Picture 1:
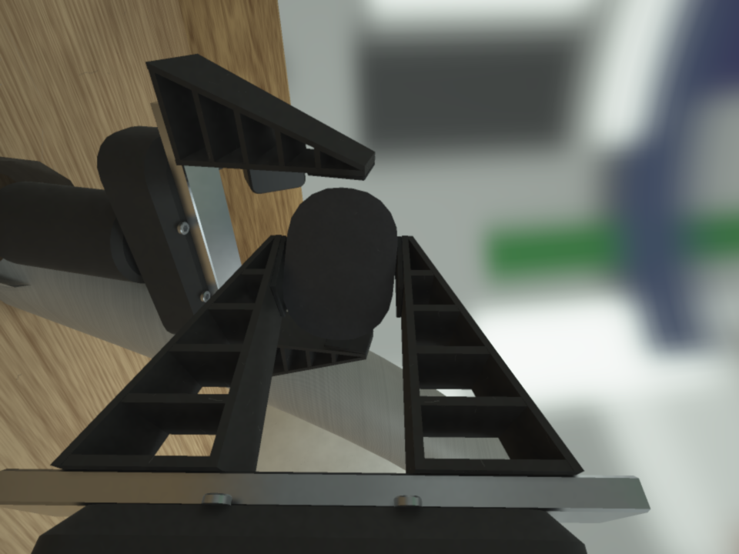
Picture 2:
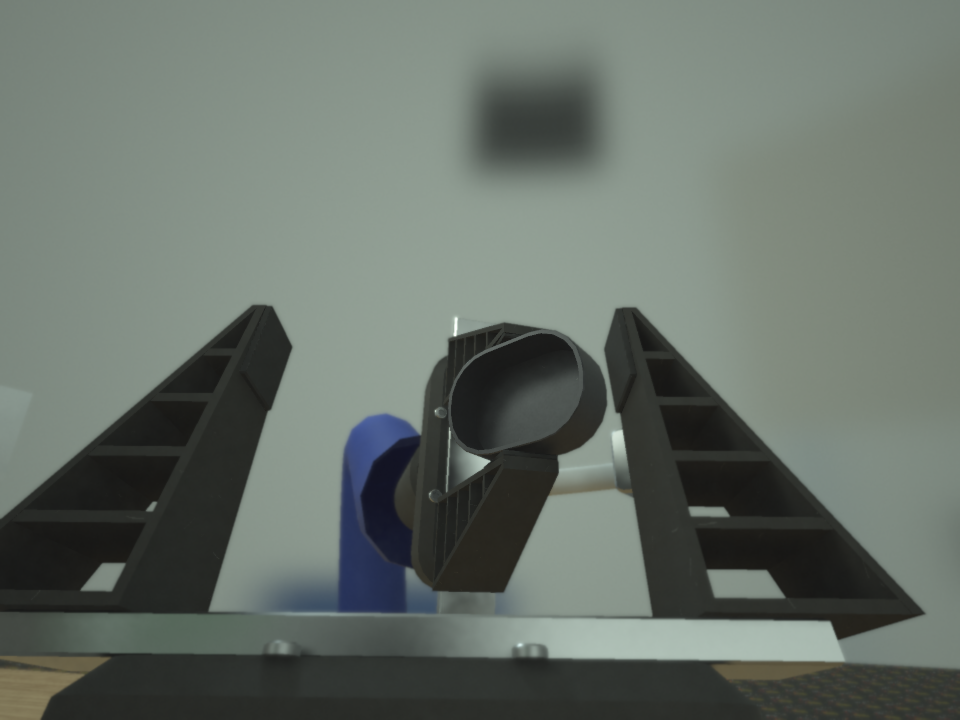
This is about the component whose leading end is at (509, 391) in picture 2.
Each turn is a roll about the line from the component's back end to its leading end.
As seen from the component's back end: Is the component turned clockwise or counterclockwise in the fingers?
clockwise
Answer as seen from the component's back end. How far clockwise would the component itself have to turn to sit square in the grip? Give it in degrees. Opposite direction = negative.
-5
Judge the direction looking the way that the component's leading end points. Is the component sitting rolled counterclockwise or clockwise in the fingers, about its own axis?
clockwise
